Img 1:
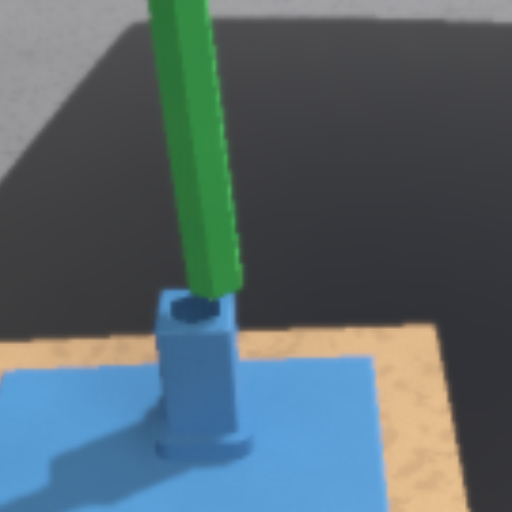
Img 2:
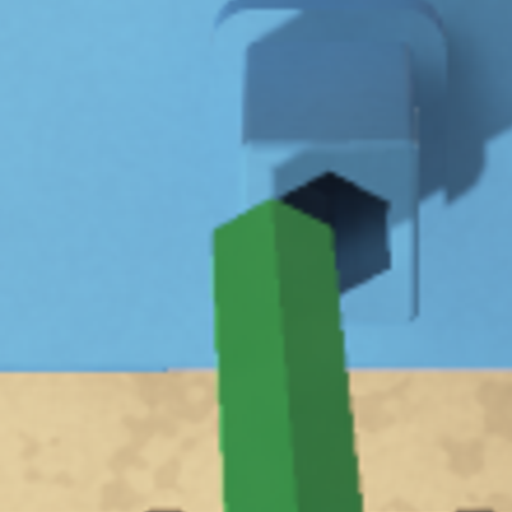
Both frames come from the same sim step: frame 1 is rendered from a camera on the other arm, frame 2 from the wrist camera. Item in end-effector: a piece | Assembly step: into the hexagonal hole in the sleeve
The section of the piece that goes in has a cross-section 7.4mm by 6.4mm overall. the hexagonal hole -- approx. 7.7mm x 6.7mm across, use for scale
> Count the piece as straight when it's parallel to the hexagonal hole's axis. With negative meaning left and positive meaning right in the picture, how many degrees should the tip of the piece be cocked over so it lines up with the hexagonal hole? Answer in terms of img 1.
-2°

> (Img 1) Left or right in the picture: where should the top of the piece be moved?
Right

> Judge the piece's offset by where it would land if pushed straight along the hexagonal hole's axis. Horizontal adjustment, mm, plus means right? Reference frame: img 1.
-3.1 mm
